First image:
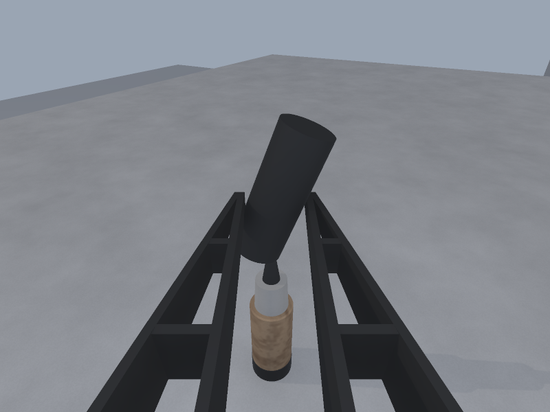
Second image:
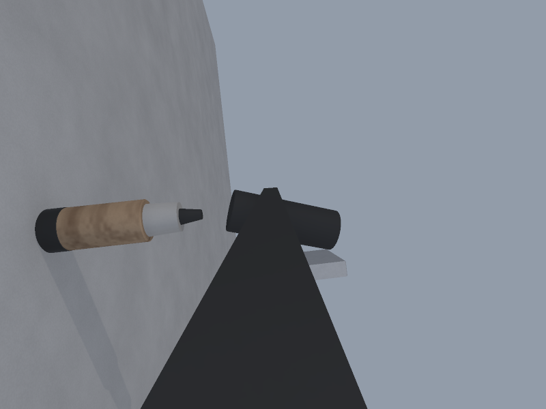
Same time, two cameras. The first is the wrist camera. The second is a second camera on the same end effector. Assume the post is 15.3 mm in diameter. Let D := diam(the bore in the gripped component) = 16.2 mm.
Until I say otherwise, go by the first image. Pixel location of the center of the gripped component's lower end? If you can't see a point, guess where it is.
(256, 246)

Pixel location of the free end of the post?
(271, 261)

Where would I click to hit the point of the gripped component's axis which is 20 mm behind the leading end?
(275, 202)

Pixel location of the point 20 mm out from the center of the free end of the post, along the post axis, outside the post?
(270, 220)

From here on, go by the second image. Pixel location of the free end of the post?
(201, 214)

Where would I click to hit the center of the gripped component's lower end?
(230, 210)

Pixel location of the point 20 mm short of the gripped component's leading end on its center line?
(274, 218)

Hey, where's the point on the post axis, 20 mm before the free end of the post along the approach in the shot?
(244, 209)

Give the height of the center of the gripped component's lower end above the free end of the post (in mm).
14.1

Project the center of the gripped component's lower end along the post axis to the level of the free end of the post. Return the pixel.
(197, 213)

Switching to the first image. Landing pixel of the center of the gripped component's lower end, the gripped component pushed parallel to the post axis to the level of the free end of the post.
(257, 274)

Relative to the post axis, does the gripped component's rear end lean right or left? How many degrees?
20.4 degrees right

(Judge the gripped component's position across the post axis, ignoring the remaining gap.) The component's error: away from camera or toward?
Toward the camera.

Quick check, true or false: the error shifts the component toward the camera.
True
